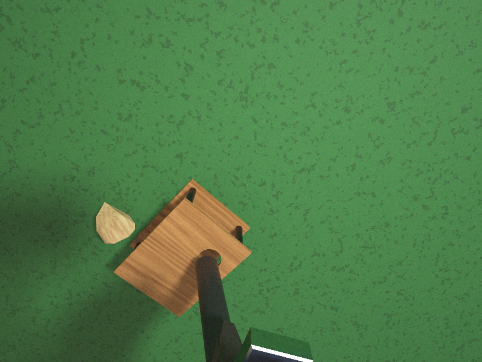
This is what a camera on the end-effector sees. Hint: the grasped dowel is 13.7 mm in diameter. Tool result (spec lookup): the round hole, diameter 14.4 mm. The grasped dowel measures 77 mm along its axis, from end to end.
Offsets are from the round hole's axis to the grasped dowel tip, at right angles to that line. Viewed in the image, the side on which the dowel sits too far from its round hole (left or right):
Left

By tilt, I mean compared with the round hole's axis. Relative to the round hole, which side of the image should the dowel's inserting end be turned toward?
Right

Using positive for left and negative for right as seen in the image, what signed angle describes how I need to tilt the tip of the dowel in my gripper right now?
-12°

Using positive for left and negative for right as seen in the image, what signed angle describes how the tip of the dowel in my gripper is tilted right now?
12°
